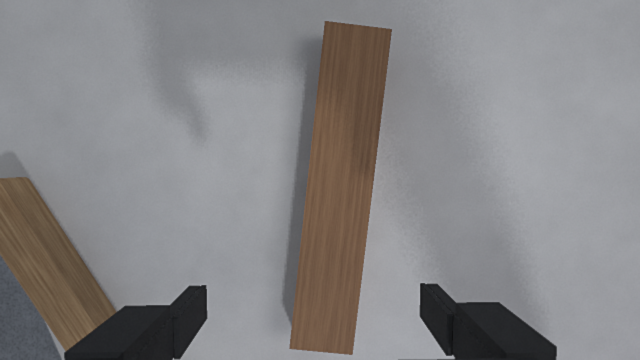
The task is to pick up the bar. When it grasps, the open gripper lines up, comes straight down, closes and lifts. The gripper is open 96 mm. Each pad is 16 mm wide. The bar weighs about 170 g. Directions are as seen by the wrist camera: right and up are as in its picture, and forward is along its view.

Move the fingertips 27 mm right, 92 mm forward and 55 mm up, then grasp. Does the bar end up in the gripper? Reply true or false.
true

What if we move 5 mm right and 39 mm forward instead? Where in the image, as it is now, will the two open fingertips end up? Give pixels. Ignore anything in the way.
(239, 275) and (406, 274)

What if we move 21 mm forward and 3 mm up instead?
(221, 279) and (406, 277)

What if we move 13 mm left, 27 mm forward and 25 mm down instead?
(200, 328) and (379, 326)

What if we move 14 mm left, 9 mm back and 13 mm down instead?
(166, 340) and (393, 337)
